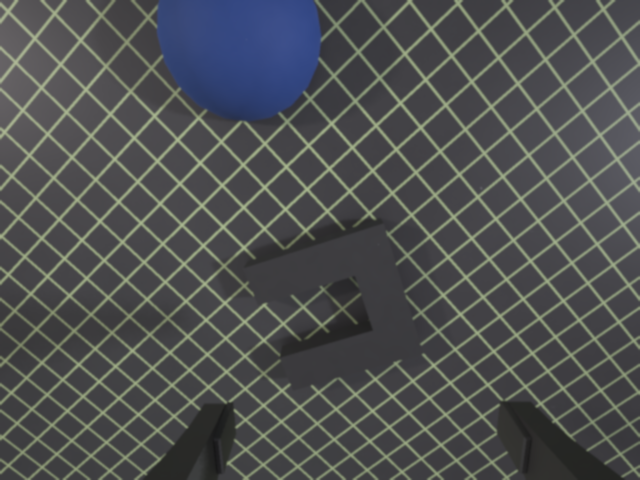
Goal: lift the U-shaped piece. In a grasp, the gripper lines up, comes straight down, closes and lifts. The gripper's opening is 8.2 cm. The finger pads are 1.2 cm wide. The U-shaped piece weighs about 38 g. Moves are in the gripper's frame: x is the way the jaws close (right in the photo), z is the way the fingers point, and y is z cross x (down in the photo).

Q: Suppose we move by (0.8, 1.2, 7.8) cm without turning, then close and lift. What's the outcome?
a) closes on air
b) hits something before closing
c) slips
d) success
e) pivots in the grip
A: d

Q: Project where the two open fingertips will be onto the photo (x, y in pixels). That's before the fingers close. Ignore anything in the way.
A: (288, 331) and (447, 330)
